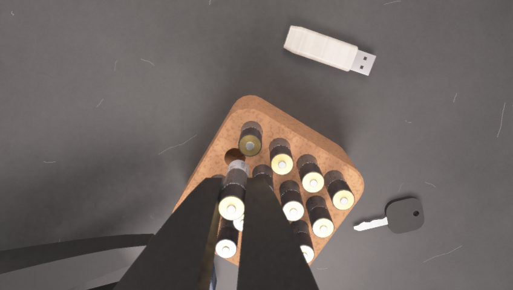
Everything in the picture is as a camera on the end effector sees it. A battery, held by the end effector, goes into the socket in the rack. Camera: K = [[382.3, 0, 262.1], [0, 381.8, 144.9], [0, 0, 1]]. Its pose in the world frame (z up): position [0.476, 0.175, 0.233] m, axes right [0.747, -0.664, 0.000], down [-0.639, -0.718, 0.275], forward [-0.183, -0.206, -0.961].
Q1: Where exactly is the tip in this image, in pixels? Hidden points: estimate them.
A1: [238, 169]

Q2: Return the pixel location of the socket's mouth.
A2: [234, 158]

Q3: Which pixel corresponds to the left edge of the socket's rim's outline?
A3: [224, 156]

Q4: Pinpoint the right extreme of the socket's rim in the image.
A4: [245, 160]

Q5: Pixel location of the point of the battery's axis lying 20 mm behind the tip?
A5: [235, 184]

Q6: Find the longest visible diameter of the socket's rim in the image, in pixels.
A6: 21

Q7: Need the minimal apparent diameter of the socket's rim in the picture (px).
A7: 20

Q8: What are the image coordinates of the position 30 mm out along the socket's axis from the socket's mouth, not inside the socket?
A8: [230, 179]

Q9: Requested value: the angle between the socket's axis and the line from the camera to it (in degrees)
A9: 18

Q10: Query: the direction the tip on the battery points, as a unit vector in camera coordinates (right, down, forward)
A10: [0.00, -0.28, 0.96]

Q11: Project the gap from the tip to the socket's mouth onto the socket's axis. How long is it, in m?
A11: 0.0092 m

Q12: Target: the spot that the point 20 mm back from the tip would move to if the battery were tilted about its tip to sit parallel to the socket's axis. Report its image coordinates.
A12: [235, 184]

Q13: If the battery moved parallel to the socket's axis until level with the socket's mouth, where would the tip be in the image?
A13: [239, 163]

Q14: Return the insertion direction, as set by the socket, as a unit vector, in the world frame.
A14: [0.00, 0.00, -1.00]

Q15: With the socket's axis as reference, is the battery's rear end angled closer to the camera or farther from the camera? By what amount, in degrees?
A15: 0 degrees

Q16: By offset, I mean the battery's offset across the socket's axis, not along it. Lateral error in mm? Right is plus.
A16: 2.9 mm

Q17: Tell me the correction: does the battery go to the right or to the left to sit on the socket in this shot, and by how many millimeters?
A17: To the left, 2.9 millimeters

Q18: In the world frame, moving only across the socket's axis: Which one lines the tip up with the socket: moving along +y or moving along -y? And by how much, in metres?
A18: 0.0038 m +y

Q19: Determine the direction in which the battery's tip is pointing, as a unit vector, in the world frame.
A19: [0.00, 0.00, -1.00]

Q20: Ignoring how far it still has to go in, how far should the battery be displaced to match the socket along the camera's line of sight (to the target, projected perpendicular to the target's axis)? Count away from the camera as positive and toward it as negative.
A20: -2.4 mm

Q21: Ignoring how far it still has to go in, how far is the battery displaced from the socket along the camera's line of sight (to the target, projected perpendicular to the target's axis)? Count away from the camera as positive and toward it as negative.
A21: +2.4 mm
